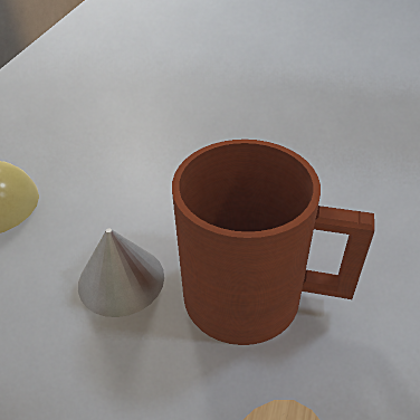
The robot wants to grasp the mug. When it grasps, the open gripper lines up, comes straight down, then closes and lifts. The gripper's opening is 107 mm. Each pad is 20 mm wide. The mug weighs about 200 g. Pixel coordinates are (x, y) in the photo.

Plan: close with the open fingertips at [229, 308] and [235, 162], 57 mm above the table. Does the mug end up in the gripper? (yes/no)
yes
